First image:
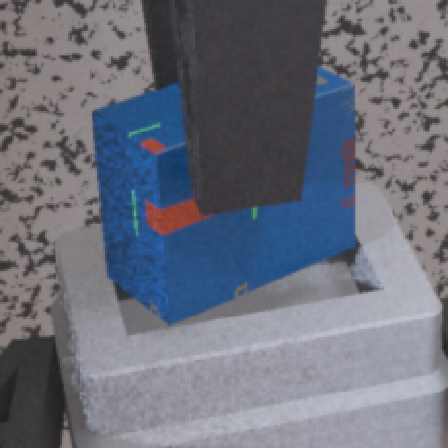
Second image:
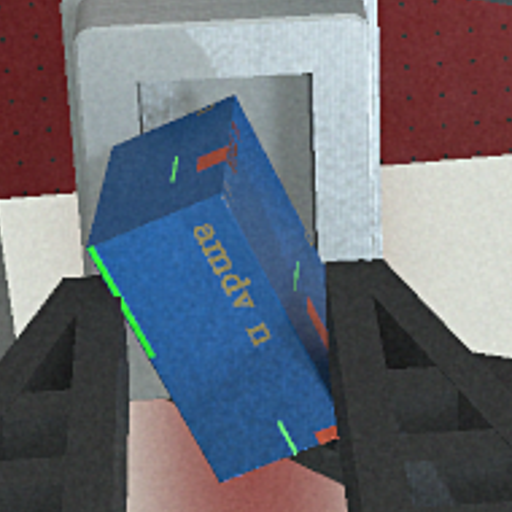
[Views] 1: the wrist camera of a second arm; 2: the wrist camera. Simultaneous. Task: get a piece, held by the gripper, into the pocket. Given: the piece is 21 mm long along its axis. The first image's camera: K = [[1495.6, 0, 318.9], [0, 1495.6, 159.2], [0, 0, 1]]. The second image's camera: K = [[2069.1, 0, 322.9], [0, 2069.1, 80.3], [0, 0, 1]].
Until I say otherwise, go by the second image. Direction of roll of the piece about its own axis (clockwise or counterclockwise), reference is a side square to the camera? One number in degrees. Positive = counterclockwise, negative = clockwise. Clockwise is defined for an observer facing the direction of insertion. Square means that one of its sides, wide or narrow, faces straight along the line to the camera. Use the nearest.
+32
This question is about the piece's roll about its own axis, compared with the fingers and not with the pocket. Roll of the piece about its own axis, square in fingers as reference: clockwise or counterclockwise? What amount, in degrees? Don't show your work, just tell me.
counterclockwise, 23°
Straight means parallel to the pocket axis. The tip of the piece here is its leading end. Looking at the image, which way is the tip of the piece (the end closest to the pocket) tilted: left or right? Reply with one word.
right
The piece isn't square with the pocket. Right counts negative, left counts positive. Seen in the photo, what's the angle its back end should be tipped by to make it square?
-5°
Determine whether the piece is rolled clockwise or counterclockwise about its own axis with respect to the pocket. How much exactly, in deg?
counterclockwise, 23°
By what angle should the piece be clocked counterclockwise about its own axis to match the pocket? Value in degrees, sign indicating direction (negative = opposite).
-23
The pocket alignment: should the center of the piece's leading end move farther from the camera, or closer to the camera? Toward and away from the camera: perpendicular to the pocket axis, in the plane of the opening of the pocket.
closer
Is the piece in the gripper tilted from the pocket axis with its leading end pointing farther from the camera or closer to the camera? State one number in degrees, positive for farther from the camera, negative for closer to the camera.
+1
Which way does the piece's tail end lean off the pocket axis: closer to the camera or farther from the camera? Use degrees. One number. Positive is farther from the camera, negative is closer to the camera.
-1
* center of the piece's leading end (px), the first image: (233, 262)
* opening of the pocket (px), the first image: (241, 269)
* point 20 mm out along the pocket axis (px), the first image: (233, 116)
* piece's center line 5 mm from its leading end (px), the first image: (231, 223)
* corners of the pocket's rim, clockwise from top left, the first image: (104, 250), (344, 210), (383, 289), (126, 336)
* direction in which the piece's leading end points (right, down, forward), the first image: [0.02, 0.88, 0.47]
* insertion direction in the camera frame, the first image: [0.02, 0.84, 0.54]
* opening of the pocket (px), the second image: (231, 216)
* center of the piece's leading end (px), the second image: (233, 231)
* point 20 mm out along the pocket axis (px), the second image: (239, 327)
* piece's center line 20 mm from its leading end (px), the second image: (220, 340)
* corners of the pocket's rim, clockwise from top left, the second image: (136, 82), (311, 72), (321, 342), (156, 353)
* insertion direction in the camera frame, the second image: [-0.07, -0.41, 0.91]
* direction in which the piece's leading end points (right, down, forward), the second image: [0.01, -0.39, 0.92]
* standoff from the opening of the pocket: 0.0012 m
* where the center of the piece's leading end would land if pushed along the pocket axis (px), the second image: (233, 225)
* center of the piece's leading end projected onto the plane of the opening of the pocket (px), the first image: (233, 271)
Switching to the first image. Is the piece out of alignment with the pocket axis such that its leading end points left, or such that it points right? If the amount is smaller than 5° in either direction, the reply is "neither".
neither
